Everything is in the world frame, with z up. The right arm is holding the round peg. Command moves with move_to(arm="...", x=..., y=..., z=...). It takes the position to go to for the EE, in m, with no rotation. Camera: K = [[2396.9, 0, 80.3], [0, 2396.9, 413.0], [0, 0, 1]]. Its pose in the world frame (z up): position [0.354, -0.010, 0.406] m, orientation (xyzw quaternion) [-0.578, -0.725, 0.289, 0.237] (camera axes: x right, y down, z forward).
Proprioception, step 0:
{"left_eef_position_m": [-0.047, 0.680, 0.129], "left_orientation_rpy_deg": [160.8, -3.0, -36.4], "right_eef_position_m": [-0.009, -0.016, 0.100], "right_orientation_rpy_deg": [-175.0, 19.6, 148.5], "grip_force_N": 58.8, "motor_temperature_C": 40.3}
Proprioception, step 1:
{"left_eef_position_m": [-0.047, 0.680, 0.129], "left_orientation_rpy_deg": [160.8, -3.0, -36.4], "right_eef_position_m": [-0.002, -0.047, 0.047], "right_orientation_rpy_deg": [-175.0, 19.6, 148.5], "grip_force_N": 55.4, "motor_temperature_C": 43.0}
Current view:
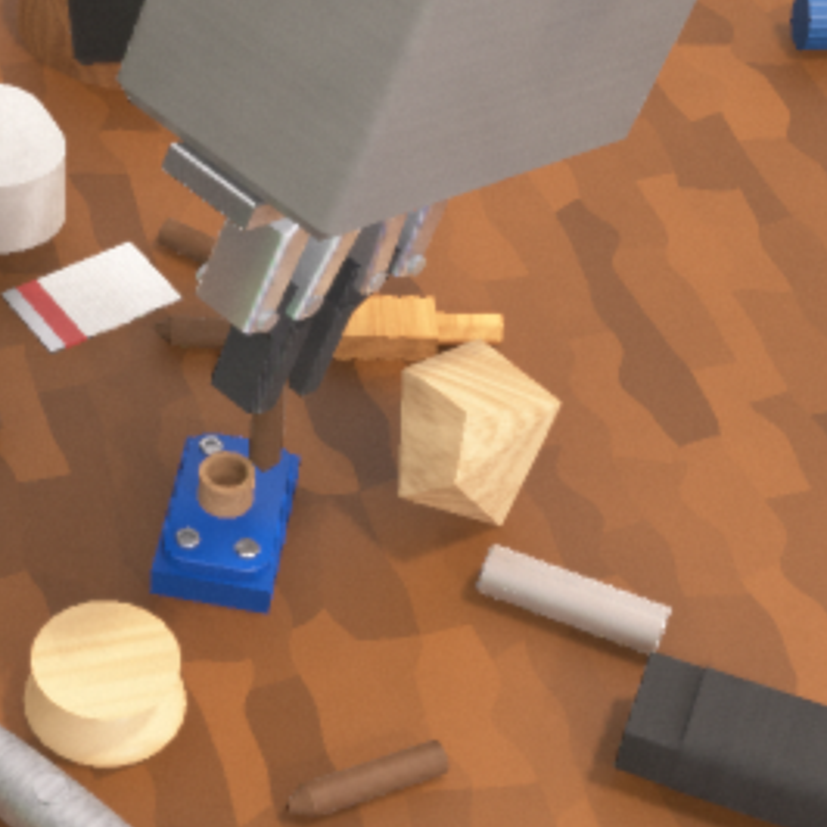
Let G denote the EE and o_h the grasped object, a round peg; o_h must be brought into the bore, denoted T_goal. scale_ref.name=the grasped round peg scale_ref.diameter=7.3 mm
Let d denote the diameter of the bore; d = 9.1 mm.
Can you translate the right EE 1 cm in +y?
move_to(arm="right", x=-0.002, y=-0.037, z=0.047)
